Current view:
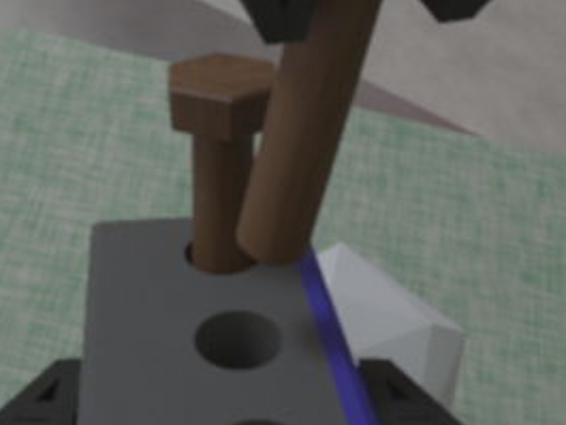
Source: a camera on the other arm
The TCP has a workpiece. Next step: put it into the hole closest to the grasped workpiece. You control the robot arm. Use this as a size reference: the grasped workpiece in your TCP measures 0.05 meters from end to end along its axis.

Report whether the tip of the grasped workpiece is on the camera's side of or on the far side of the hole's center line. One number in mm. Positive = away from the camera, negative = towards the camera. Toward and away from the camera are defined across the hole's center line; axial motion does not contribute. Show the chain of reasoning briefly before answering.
Tip at (270, 249), hole at (238, 339)
Gap along the axis ≈ 14.6 mm
Pushed straight in, it lands at (266, 333)
Its miss has a component of 6.5 px away from the camera
Scale that way ≈ 4.63 px/mm
Offset = 6.5 / 4.63 = 1.4 mm
Final answer: +1.4

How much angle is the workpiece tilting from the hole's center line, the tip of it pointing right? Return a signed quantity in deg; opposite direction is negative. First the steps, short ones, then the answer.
Tip at (270, 249)
30 mm back along its center line: (324, 51)
If it were straight, that would be at (278, 44)
The difference has a component of 46.5 px right
At about 8.25 px/mm, that's 46.5 / 8.25 = 5.6 mm
Its back end leans asin(5.6 / 30) = 11° that way, so its tip points left
Final answer: -11
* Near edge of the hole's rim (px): (236, 370)
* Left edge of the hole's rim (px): (193, 337)
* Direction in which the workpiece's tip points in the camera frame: [-0.20, 0.87, 0.45]
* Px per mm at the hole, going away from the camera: 4.7
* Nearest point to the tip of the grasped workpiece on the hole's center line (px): (240, 254)
